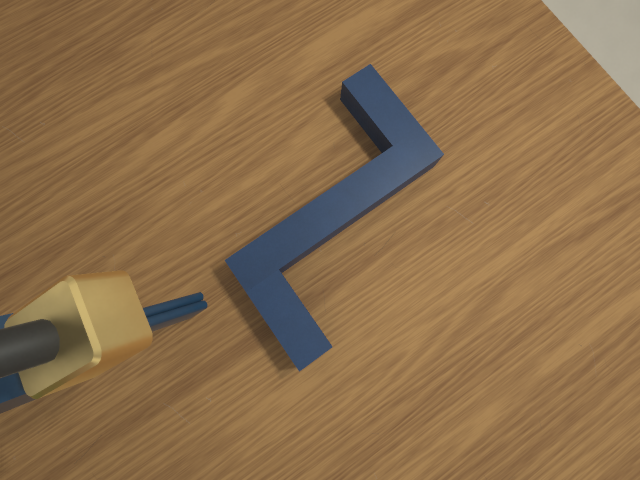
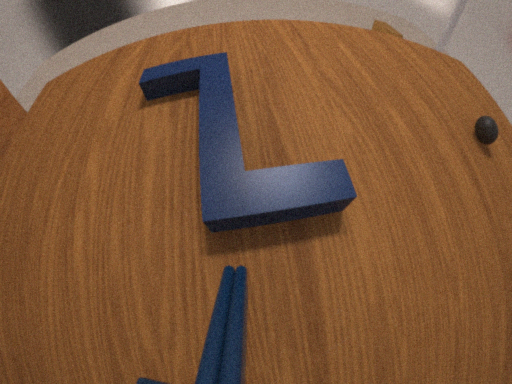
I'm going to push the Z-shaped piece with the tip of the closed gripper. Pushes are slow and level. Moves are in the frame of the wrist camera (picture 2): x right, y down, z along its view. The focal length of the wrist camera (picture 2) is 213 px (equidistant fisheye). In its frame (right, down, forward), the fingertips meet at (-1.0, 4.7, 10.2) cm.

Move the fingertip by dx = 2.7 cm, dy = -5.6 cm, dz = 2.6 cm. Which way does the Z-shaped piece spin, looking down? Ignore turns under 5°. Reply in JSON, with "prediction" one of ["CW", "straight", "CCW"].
{"prediction": "CCW"}

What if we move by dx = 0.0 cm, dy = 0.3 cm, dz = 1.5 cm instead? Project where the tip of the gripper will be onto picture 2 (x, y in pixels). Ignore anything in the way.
(238, 277)

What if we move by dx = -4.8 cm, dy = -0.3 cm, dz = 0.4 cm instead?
(154, 270)

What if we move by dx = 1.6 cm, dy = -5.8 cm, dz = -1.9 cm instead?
(270, 162)
